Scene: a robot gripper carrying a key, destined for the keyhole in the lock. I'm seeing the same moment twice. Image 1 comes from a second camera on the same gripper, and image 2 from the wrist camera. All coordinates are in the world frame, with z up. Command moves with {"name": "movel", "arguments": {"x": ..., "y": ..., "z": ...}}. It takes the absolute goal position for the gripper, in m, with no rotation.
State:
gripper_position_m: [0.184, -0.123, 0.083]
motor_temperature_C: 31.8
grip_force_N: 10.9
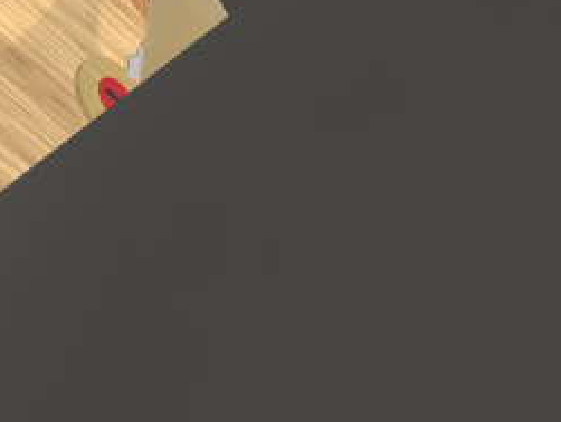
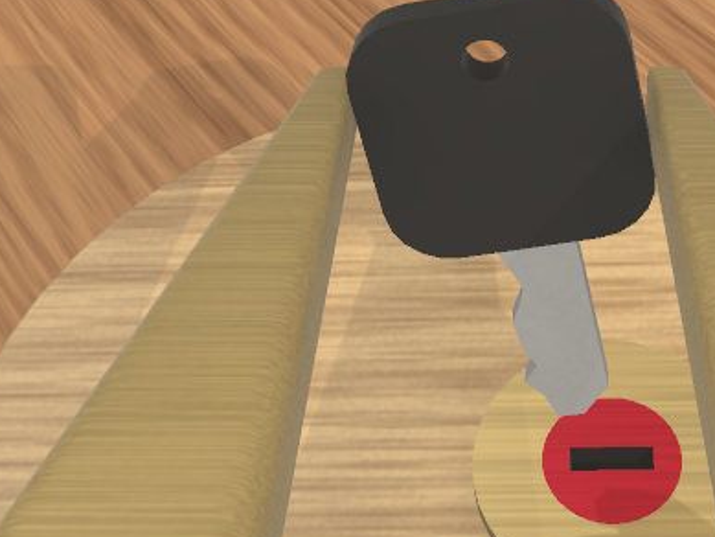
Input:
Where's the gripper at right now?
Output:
[0.184, -0.123, 0.083]
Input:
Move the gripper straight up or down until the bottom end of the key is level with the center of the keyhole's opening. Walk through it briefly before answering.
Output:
Now at [0.184, -0.123, 0.083]
Move by [0.000, 0.000, -0.009]
x: 0.184 + 0.000 = 0.184
y: -0.123 + 0.000 = -0.123
z: 0.083 - 0.009 = 0.074
Answer: {"name": "movel", "arguments": {"x": 0.184, "y": -0.123, "z": 0.074}}
